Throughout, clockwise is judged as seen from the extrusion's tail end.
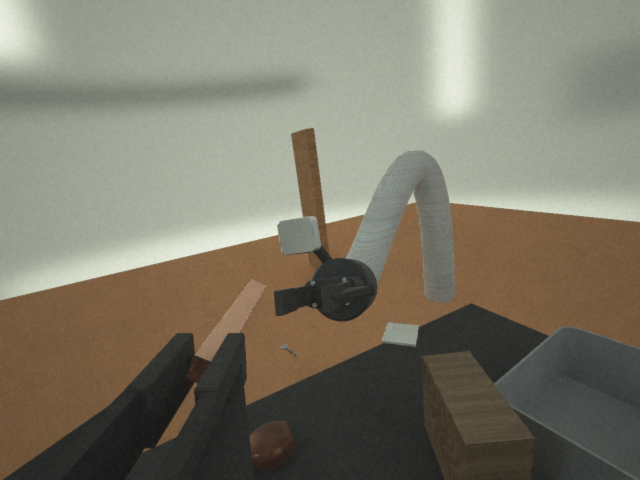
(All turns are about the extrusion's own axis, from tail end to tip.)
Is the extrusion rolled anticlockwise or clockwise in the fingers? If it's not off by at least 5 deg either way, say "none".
Clockwise
